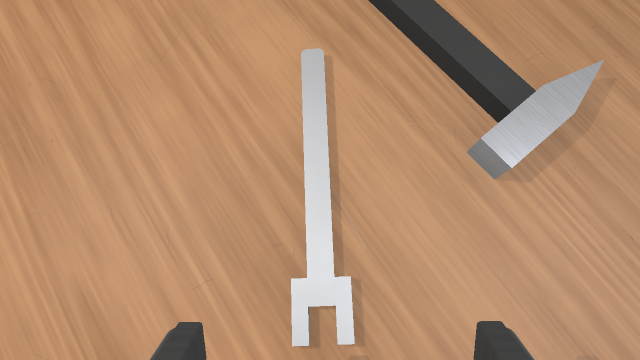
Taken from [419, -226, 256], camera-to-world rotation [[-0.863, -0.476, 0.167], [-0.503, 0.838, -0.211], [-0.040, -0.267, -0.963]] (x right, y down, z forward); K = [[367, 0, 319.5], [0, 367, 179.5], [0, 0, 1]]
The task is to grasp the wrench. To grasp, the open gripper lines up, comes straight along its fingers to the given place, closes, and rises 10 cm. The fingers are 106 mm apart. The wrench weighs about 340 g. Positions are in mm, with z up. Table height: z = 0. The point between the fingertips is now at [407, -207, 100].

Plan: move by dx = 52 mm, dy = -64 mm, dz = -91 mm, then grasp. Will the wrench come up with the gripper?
Yes.

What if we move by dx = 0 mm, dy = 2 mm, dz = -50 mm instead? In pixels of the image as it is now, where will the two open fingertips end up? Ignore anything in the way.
[235, 329] and [437, 329]
